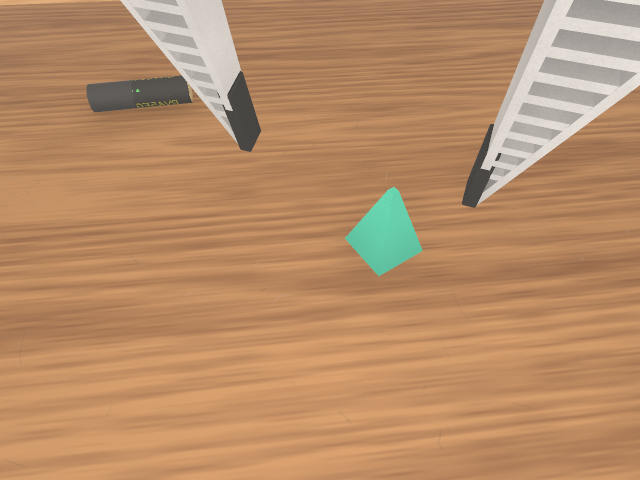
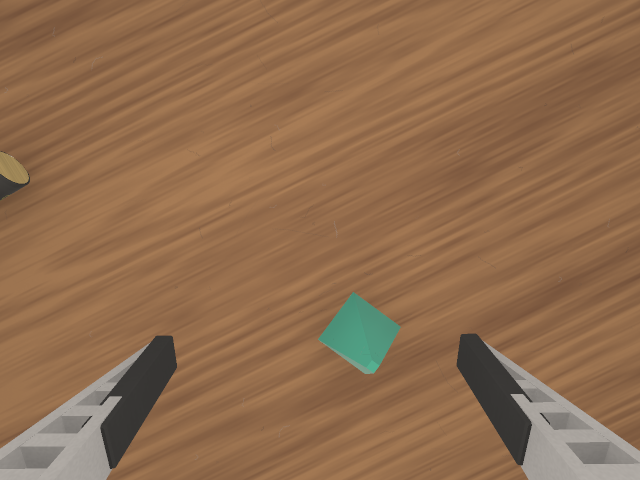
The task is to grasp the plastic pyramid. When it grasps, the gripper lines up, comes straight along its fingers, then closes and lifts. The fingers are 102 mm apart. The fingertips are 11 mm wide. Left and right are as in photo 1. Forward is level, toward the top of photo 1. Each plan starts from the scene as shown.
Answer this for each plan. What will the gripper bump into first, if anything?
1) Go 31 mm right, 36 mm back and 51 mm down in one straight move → The table
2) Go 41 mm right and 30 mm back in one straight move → Nothing
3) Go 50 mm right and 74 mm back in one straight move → Nothing
